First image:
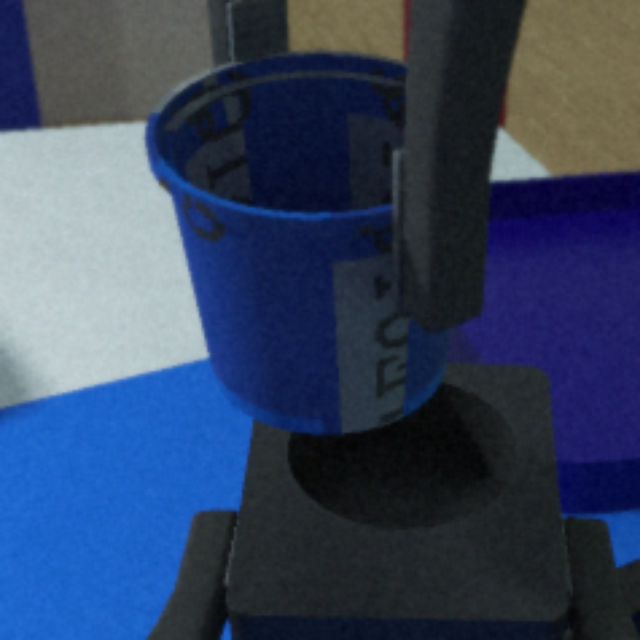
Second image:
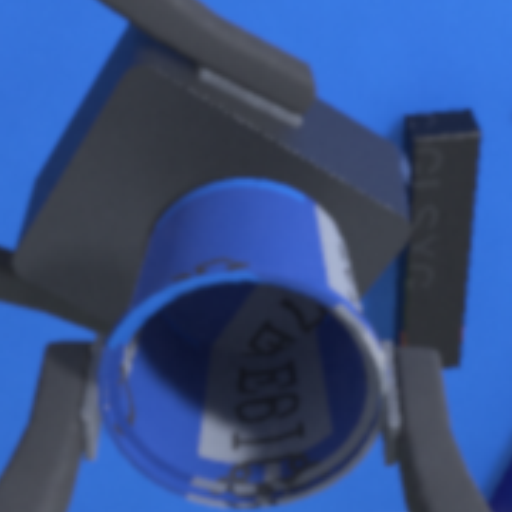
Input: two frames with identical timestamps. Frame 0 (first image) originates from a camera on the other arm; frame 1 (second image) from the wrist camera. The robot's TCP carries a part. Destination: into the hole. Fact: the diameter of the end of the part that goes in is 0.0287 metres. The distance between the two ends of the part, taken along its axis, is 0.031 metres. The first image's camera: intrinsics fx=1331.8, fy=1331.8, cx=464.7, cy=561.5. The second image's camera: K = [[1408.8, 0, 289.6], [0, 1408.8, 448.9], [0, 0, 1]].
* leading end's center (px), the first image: [329, 358]
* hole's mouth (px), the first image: [403, 448]
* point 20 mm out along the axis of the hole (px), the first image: [404, 326]
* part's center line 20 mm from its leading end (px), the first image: [322, 214]
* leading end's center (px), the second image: [246, 270]
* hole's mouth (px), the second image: [241, 265]
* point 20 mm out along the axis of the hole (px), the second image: [239, 337]
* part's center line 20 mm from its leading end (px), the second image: [244, 350]
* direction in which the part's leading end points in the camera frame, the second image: [-0.01, -0.62, 0.79]
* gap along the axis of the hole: 18 mm
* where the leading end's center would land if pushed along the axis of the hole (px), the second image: [248, 208]
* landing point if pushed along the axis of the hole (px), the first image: [333, 469]

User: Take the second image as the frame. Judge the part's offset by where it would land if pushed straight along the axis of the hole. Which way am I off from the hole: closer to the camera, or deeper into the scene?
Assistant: Closer to the camera.

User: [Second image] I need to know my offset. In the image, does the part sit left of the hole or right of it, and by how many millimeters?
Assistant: Right of it, 1 mm

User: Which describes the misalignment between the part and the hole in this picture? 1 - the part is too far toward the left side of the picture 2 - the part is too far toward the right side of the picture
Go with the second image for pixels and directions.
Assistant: 2

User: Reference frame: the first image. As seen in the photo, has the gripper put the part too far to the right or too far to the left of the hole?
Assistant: It has put it too far to the left.
